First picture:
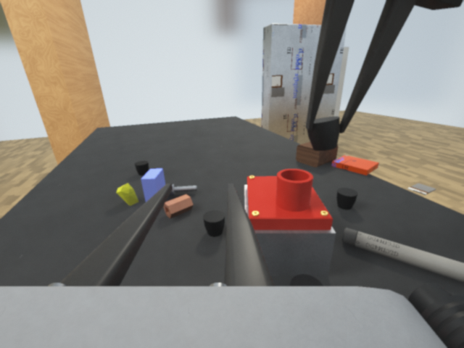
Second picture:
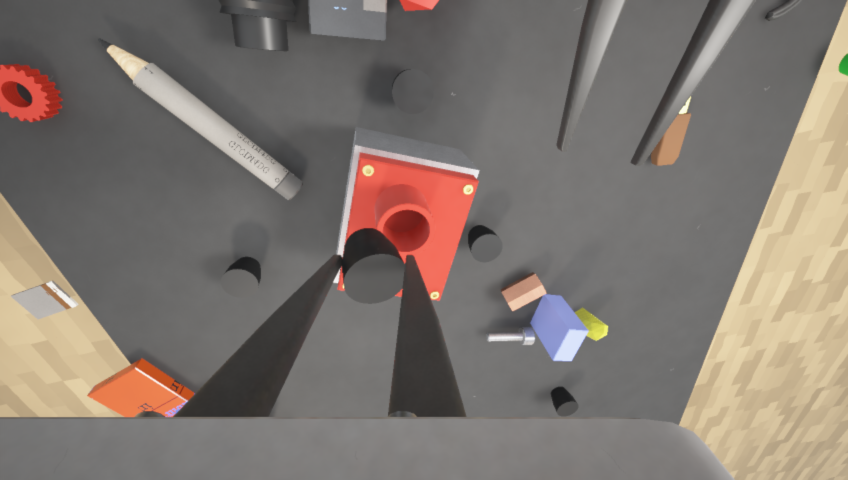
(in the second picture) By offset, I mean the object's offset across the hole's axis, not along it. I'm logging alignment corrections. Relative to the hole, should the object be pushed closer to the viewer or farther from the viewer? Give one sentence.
It should be pushed farther from the viewer.
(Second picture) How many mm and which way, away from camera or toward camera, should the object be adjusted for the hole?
9.8 mm away from the camera.
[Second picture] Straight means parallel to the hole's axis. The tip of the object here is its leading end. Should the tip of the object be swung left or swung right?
It should be swung right.
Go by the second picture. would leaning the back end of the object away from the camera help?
no
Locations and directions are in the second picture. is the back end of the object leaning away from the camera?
yes
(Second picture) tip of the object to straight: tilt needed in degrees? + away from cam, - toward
+8°
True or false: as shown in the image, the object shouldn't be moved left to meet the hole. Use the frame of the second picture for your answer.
True
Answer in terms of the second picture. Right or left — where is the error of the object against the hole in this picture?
Left
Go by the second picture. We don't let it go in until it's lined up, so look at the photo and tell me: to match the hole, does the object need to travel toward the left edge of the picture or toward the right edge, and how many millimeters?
Toward the right edge, 19.7 mm
